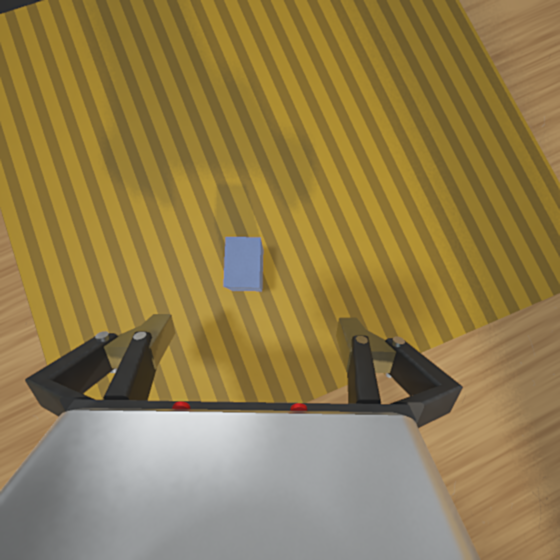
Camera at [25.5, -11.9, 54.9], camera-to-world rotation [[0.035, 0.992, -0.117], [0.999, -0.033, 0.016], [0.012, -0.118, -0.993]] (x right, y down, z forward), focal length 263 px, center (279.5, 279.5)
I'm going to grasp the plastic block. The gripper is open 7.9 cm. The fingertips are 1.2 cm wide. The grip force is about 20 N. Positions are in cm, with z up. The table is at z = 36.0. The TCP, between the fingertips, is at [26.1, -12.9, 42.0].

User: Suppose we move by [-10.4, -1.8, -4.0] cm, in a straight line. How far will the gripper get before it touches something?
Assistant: All the way

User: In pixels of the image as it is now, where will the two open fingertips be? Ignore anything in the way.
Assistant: [172, 167] and [288, 170]

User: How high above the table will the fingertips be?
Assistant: 2.0 cm

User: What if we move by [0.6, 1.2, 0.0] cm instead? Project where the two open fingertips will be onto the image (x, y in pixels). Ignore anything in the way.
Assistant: [197, 335] and [361, 338]

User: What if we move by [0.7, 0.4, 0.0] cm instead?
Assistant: [181, 338] and [345, 341]

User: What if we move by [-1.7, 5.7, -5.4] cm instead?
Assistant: [285, 292] and [398, 295]

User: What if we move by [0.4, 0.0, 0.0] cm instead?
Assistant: [173, 332] and [337, 335]
